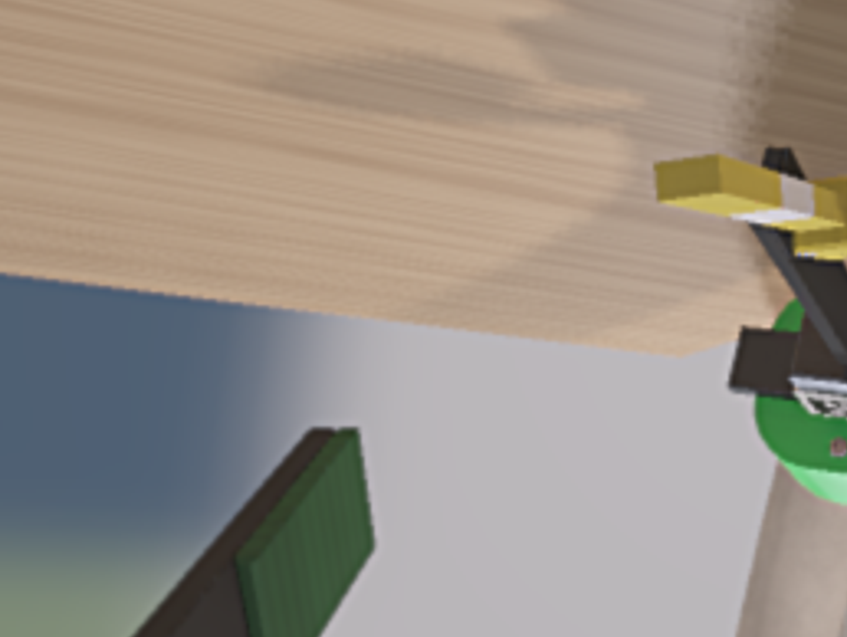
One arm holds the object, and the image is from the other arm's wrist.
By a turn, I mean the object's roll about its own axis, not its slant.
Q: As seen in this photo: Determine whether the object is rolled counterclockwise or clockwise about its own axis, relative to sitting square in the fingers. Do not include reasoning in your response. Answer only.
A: Counterclockwise

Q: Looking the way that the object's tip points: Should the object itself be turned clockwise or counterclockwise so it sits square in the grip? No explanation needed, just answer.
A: Counterclockwise

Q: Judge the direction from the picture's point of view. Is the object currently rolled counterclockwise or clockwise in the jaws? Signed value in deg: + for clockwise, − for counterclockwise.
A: -12
